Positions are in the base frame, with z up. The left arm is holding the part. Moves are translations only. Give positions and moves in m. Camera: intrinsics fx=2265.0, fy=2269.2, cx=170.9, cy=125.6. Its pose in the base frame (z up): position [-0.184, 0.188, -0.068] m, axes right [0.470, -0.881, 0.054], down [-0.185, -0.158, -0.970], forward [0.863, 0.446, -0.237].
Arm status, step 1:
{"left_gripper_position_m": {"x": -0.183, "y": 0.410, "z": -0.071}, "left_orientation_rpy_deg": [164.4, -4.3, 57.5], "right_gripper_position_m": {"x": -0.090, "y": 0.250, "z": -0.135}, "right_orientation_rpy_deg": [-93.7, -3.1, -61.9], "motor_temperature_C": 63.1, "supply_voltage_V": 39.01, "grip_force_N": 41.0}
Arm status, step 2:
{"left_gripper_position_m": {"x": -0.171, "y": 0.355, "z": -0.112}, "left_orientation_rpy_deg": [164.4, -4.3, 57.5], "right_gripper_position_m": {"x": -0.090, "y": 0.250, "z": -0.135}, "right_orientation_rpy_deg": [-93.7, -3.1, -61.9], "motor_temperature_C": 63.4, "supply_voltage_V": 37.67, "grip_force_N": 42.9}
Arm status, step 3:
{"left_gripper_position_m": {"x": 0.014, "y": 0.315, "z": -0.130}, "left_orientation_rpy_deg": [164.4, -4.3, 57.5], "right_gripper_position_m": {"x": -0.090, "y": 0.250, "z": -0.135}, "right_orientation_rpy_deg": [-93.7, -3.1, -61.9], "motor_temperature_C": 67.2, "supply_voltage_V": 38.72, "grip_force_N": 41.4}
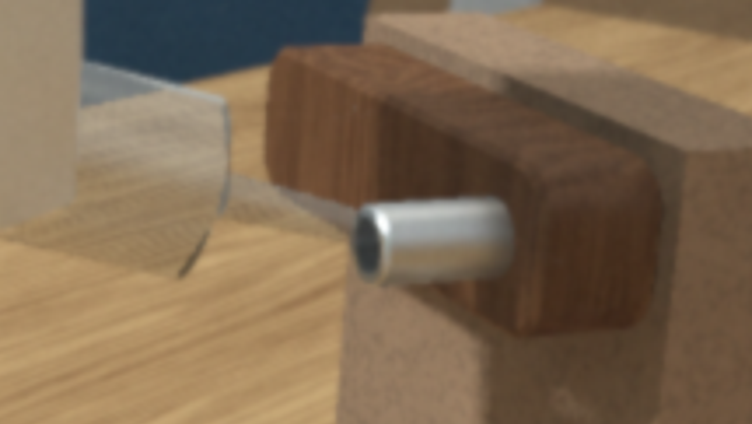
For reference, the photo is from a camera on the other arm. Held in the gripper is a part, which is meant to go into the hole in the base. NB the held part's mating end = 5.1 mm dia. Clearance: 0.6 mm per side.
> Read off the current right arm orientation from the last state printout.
[-93.7, -3.1, -61.9]
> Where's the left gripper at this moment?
{"x": 0.014, "y": 0.315, "z": -0.130}
